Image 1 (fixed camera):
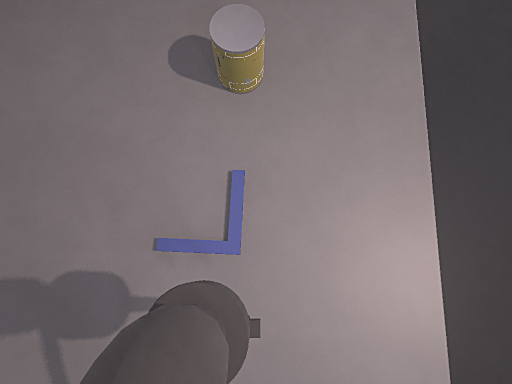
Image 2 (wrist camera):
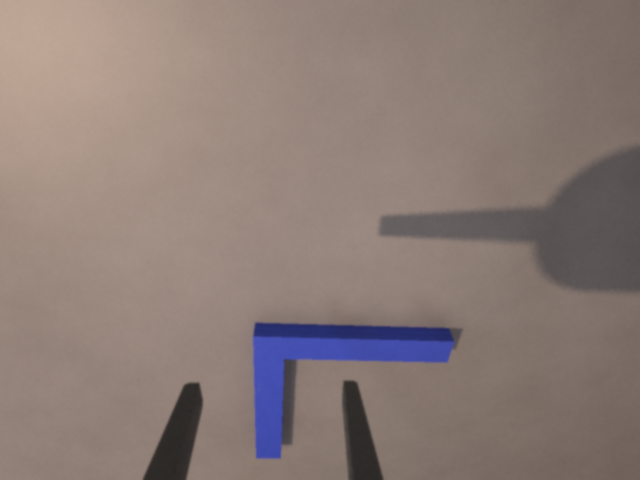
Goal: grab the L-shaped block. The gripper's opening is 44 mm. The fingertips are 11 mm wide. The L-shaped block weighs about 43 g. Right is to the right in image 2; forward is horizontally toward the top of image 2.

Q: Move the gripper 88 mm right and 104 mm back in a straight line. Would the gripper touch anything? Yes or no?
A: No
